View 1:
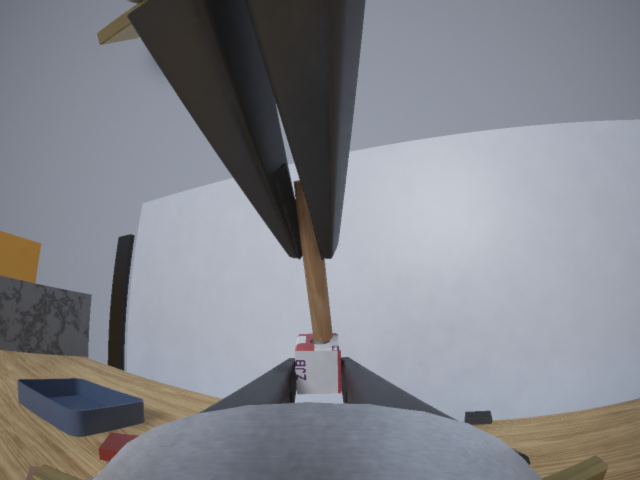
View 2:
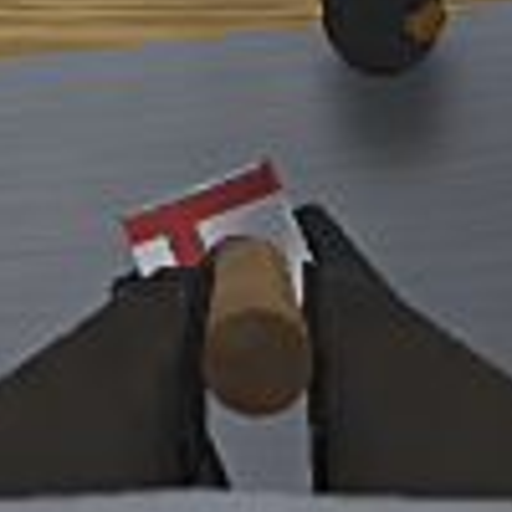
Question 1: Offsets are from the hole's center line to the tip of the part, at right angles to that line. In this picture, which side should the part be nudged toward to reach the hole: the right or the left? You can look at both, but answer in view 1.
It should be nudged toward the left.
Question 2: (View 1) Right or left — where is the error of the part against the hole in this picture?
Right
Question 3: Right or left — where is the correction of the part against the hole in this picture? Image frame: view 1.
Left
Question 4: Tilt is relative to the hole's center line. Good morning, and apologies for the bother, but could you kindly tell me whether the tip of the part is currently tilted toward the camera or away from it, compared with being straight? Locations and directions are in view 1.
Away
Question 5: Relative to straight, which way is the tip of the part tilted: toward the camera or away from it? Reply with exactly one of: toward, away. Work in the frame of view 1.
away
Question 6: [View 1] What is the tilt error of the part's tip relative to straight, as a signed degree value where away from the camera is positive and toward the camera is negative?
+15°
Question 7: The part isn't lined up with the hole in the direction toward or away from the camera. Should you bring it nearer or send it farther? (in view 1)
Farther
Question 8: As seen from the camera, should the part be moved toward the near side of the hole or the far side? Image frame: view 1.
far
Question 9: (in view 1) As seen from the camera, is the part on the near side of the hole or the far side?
near
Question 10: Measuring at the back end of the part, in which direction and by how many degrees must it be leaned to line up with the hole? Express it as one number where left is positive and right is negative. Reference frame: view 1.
-5°
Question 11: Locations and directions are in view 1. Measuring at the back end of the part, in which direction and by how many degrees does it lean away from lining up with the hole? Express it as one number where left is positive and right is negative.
+5°
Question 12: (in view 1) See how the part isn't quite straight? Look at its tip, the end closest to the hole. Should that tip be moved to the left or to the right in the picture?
Left
